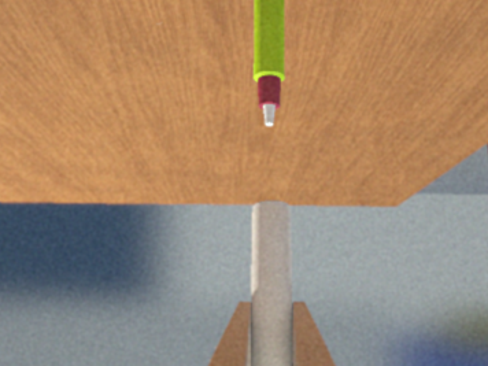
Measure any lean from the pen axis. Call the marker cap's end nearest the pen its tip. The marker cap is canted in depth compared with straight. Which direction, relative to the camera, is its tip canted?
Away from the camera

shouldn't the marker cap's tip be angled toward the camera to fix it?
yes

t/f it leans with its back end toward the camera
true

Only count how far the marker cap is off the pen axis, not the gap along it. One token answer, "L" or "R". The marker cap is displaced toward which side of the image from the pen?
R
